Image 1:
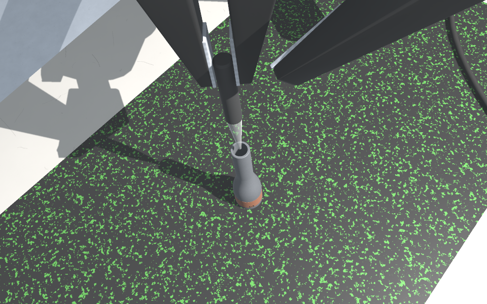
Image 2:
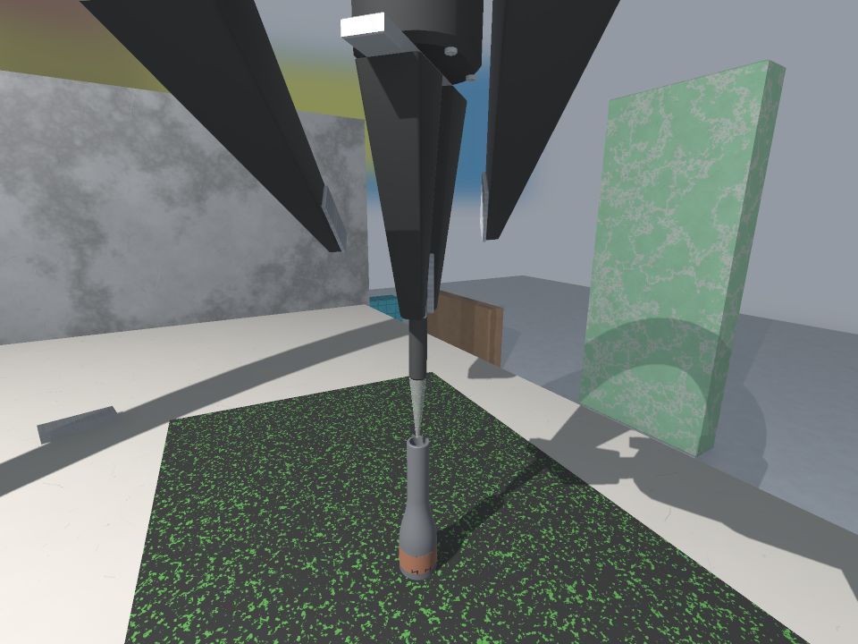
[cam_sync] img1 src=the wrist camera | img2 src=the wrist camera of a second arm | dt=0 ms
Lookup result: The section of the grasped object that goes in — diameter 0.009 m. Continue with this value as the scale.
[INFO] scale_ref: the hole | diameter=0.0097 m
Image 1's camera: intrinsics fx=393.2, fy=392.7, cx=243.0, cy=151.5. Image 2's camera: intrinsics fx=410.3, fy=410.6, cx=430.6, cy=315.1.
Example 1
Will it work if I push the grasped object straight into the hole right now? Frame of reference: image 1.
Yes. It's lined up and straight, so guide it straight in.
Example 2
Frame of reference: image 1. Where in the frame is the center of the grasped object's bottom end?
(239, 148)
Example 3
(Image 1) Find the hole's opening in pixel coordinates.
(240, 149)
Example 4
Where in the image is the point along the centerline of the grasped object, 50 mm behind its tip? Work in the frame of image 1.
(231, 102)
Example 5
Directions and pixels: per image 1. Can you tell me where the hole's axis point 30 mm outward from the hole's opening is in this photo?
(235, 124)
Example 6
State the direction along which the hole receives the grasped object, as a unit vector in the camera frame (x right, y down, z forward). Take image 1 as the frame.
[0.08, 0.46, 0.88]
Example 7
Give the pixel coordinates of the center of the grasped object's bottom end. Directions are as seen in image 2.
(417, 437)
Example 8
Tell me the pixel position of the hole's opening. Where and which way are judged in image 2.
(418, 441)
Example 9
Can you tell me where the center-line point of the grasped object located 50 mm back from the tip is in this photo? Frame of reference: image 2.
(417, 350)
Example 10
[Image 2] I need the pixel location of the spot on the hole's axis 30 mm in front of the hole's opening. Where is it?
(418, 390)
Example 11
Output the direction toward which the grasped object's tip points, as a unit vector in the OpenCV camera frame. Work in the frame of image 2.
[-0.01, 0.97, 0.24]
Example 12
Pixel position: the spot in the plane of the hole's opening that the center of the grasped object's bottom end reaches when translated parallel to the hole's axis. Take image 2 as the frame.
(417, 441)
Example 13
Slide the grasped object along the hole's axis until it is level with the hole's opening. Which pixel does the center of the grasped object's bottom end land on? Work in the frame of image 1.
(240, 149)
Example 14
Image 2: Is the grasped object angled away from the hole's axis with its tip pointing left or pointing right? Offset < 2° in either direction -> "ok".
ok
